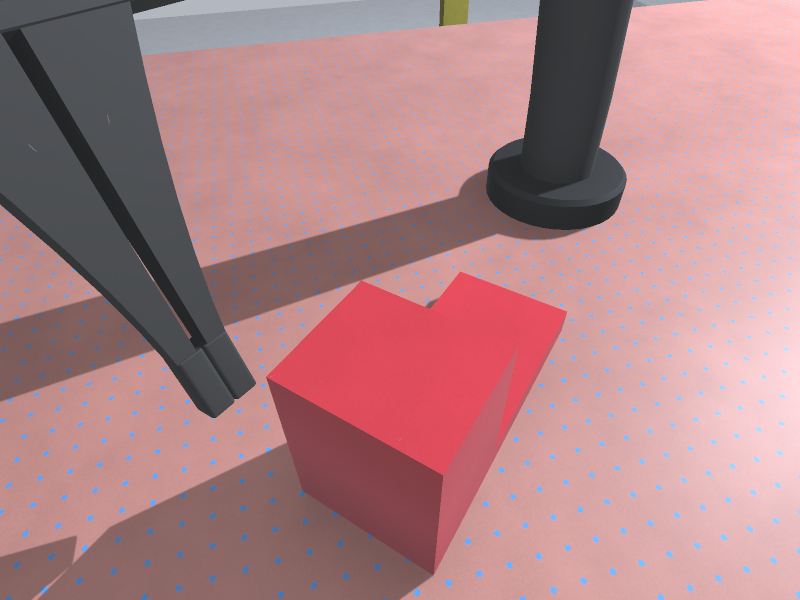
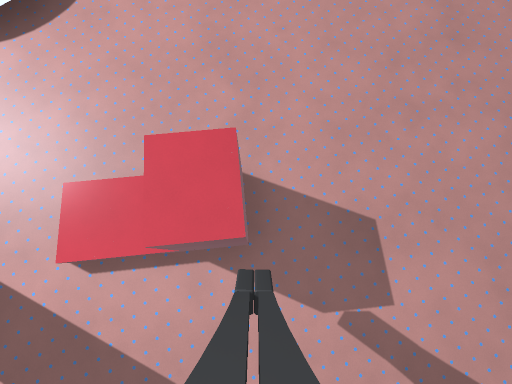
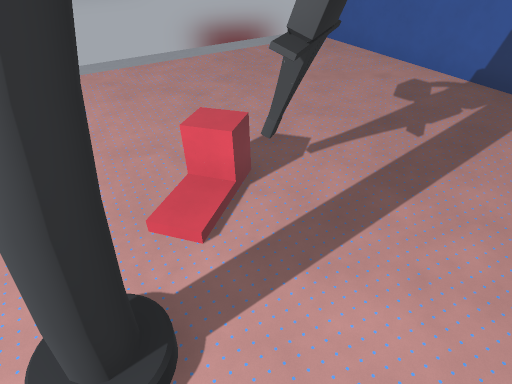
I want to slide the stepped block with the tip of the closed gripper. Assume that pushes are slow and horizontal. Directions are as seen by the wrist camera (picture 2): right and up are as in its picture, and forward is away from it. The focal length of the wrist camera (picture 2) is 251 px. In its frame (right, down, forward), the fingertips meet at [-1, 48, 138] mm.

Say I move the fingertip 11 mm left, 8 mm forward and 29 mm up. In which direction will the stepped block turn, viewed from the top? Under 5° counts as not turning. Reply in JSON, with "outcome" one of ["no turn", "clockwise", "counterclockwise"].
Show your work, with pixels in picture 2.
The push goes from [254, 279] to [235, 224].
In picture 2, it goes mostly up.
The center of mass is at [183, 204]. Projected to the push's height, it's at [173, 197].
The push's line passes right of the center of mass.
Pushing up, right of the center of mass, turns it counterclockwise.
Answer: {"outcome": "counterclockwise"}

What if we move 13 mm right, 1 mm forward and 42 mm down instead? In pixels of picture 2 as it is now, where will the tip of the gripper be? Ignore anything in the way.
[277, 355]
